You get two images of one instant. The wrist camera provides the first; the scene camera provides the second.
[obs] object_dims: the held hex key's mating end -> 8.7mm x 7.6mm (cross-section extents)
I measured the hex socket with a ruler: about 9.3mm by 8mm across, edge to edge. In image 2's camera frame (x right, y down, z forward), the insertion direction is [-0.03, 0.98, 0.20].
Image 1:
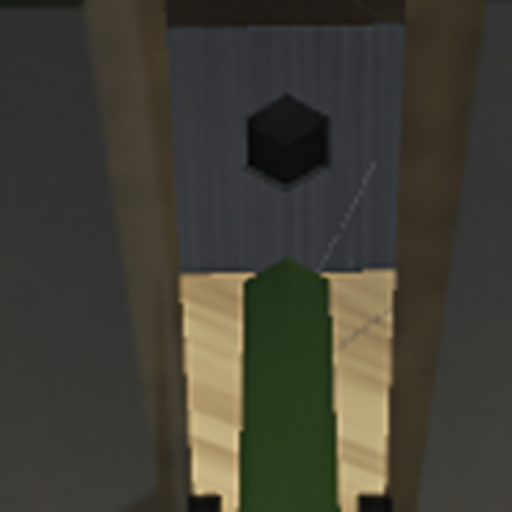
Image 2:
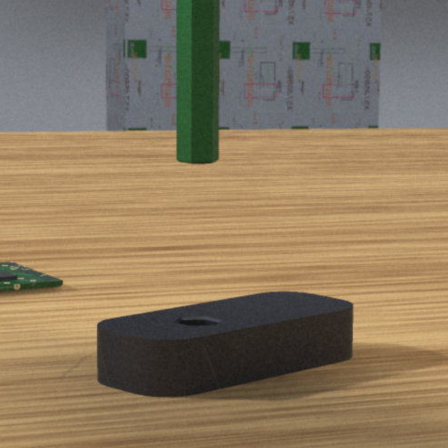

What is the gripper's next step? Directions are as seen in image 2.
It's lined up and straight, so slide it straight in.
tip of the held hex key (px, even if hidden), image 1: (287, 300)
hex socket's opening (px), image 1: (285, 143)
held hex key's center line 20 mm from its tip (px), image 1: (288, 418)
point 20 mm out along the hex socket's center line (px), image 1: (286, 232)
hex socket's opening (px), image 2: (197, 321)
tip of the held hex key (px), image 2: (197, 162)
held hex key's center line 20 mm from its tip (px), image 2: (198, 62)
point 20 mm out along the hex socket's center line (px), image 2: (198, 225)
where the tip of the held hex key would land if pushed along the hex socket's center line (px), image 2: (197, 321)
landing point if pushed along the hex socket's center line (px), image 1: (286, 146)
